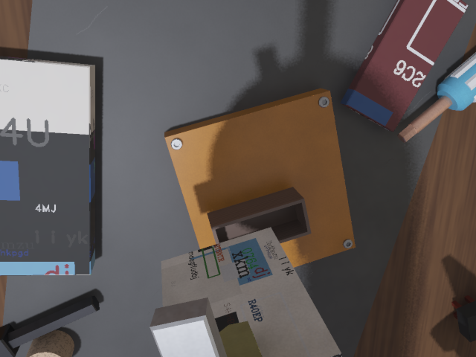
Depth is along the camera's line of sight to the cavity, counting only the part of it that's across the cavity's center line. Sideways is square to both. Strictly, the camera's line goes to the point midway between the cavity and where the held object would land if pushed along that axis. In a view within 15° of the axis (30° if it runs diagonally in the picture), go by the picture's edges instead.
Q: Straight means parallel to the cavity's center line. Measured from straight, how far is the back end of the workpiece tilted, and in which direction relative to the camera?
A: 4°, away from the camera

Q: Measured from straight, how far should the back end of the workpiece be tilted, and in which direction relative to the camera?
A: 4°, toward the camera

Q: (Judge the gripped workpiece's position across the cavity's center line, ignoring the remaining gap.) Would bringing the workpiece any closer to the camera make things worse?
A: Yes

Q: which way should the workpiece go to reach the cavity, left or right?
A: right

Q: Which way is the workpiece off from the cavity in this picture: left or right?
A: left

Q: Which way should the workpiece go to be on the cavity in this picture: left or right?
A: right
